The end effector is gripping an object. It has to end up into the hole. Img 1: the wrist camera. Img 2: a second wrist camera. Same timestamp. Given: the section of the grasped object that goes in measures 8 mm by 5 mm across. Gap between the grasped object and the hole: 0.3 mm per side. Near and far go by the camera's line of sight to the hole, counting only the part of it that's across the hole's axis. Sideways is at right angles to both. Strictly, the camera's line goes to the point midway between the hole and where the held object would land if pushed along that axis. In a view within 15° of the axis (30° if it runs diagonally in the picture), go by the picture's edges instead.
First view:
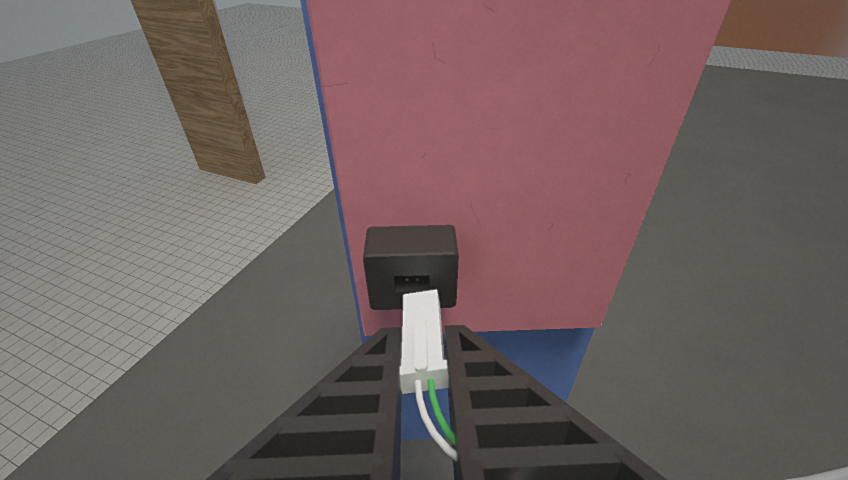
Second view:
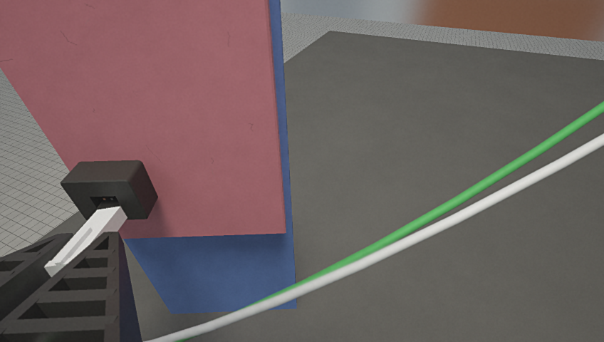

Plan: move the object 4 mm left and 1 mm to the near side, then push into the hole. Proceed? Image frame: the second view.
Not yet. Tilt the object's back end 5.2 degrees right and 5.9 degrees to the far side, pivoting on its tip. Turn it 8.4 degrees clockwise, as seen from its back end. Then make that move, and guide it straight in.

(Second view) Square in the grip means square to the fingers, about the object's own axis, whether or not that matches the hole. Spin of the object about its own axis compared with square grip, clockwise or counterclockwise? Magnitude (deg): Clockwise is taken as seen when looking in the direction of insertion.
counterclockwise, 8.4 degrees

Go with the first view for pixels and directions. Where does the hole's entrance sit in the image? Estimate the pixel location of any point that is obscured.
[412, 283]

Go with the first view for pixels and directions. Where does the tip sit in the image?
[422, 299]

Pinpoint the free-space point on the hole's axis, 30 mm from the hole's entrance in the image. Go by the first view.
[412, 400]

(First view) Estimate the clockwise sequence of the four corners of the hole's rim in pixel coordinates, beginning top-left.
[393, 276], [429, 275], [429, 291], [395, 292]

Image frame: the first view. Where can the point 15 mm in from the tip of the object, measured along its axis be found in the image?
[423, 345]

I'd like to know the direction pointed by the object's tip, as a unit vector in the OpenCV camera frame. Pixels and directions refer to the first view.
[-0.04, -0.52, 0.86]

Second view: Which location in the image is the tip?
[113, 213]

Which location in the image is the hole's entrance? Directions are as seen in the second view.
[105, 202]

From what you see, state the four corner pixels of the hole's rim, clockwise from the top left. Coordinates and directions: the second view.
[89, 196], [115, 196], [122, 207], [96, 208]

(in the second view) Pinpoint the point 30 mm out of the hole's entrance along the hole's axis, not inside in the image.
[48, 285]

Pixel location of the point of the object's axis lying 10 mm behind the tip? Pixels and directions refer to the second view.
[95, 234]

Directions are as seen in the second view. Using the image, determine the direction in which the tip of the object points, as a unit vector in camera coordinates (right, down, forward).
[-0.04, -0.52, 0.86]

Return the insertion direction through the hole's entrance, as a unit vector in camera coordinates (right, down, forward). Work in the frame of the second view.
[-0.04, -0.63, 0.78]

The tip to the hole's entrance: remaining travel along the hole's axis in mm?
2 mm

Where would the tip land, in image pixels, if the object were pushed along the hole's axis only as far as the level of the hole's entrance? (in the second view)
[116, 208]

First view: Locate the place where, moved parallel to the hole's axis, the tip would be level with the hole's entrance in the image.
[421, 291]

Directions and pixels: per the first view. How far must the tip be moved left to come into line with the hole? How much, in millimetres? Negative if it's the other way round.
2

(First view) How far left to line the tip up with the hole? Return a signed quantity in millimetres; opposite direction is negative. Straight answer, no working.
2
